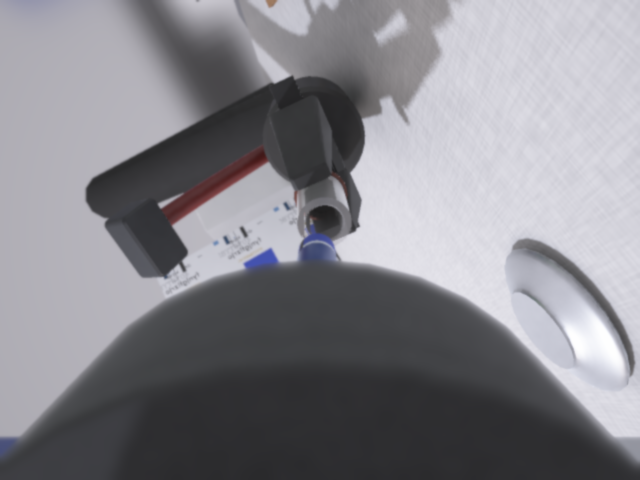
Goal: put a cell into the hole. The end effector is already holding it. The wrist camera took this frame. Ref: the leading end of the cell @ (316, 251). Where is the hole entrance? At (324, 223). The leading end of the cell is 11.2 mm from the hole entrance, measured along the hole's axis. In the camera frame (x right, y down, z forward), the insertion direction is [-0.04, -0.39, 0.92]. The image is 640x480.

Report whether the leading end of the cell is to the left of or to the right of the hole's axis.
Left
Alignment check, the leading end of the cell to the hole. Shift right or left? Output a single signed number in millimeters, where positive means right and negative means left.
4.1
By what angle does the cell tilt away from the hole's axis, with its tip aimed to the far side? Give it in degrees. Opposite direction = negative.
11
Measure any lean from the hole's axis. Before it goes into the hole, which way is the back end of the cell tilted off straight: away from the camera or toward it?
The back end is tilted 11° toward the camera.
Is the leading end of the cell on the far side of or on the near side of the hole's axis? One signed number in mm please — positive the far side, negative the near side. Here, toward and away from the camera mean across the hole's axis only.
6.7
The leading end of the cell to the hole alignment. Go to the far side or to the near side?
Near side
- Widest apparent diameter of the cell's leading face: 37 px
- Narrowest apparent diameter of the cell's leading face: 35 px
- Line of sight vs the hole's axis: 22°
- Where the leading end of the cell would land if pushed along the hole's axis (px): (315, 239)
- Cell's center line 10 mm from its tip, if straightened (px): (317, 262)
